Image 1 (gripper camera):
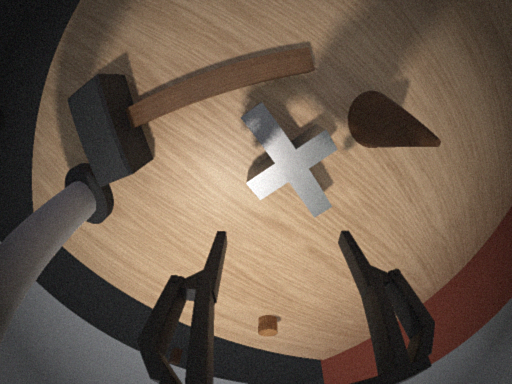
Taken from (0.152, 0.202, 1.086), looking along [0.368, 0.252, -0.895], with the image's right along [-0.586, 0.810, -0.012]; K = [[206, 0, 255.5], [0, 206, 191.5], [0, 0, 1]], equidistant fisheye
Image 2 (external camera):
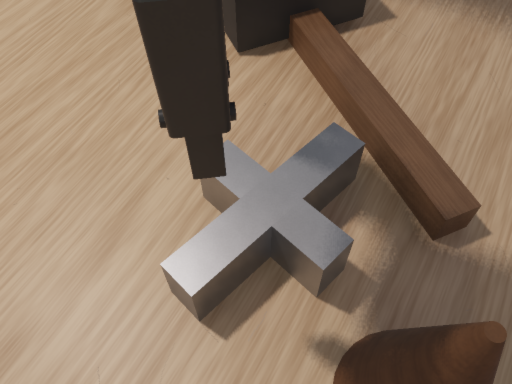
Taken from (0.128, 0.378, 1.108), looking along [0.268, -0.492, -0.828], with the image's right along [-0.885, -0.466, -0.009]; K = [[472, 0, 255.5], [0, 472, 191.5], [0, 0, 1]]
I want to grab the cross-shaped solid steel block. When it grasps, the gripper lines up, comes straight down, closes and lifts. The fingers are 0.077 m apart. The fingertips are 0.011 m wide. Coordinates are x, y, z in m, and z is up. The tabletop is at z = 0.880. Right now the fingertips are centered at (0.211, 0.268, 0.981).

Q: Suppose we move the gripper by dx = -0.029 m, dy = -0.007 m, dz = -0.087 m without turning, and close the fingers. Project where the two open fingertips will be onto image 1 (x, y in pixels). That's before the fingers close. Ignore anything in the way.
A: (248, 158) and (325, 160)

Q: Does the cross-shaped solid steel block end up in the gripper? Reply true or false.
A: true

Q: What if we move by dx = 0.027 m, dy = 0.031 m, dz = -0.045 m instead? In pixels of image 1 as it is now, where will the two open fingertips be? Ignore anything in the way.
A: (246, 240) and (325, 240)

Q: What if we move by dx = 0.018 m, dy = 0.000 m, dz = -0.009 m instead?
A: (215, 245) and (318, 245)

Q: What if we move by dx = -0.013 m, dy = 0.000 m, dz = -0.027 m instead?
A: (240, 204) and (339, 204)

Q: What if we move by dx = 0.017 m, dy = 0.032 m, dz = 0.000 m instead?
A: (251, 271) and (347, 267)

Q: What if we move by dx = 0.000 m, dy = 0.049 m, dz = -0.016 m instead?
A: (281, 253) and (366, 248)

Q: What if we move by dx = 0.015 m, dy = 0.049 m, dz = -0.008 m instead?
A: (271, 270) and (357, 265)

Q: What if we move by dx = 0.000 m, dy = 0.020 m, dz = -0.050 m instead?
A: (253, 213) and (335, 213)
